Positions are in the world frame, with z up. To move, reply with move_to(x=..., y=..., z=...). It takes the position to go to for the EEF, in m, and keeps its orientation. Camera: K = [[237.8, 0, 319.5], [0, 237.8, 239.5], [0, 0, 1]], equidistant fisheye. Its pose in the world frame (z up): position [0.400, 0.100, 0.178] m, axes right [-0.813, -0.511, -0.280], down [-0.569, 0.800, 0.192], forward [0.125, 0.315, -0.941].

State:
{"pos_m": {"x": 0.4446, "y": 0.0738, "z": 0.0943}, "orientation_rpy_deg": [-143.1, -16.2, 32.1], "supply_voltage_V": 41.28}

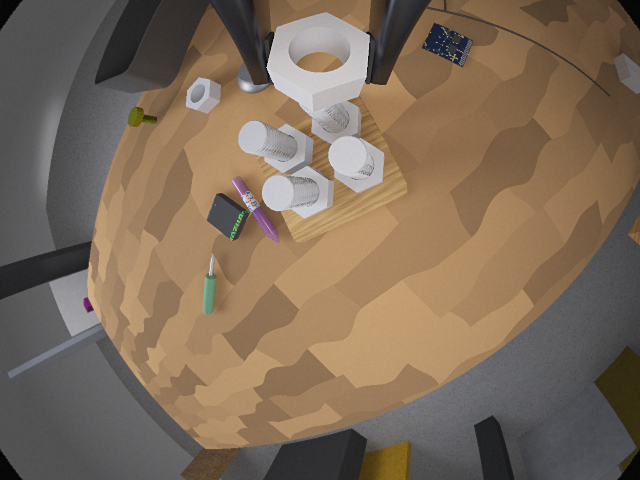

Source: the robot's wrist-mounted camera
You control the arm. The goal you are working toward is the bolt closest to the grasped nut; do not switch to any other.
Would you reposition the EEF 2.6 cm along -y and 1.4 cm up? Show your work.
Now at {"x": 0.4446, "y": 0.0738, "z": 0.0943}
Move by {"x": 0.0000, "y": -0.0260, "z": 0.0140}
x: 0.4446 + 0.0000 = 0.4446
y: 0.0738 - 0.0260 = 0.0478
z: 0.0943 + 0.0140 = 0.1083
=> move_to(x=0.4446, y=0.0478, z=0.1083)
